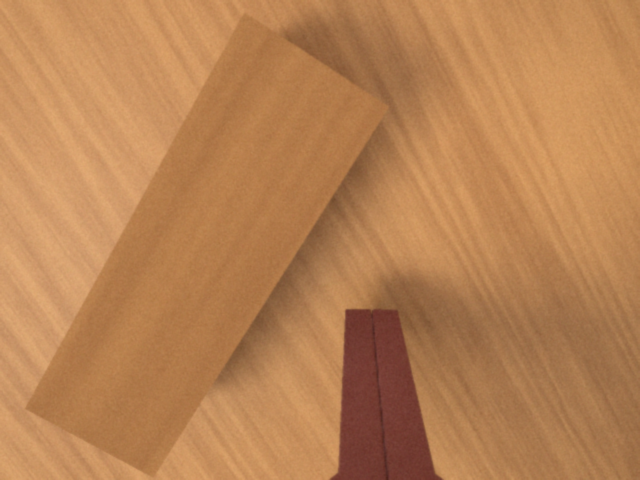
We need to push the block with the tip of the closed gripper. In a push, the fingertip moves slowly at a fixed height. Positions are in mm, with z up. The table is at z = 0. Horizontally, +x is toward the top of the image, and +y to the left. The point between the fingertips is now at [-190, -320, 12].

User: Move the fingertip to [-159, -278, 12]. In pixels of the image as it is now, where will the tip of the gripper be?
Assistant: [175, 197]

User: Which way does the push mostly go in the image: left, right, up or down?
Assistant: left

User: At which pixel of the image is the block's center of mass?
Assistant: [212, 248]

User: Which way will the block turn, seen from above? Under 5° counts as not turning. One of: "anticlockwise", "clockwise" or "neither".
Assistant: anticlockwise

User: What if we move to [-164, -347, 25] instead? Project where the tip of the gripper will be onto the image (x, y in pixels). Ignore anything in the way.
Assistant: [522, 233]
